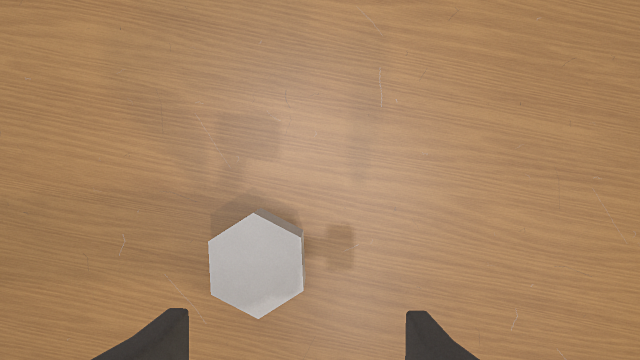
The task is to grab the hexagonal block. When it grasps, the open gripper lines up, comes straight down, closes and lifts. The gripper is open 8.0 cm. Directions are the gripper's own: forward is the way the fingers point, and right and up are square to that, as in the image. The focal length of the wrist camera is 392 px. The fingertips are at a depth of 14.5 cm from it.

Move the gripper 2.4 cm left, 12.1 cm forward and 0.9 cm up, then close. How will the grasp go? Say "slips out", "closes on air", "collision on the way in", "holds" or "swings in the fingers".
holds

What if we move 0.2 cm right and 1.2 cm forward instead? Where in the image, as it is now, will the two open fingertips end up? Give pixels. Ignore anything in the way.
[205, 326] and [405, 329]

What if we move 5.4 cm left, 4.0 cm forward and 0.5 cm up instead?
[103, 290] and [272, 292]

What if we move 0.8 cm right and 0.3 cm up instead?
[209, 332] and [426, 335]
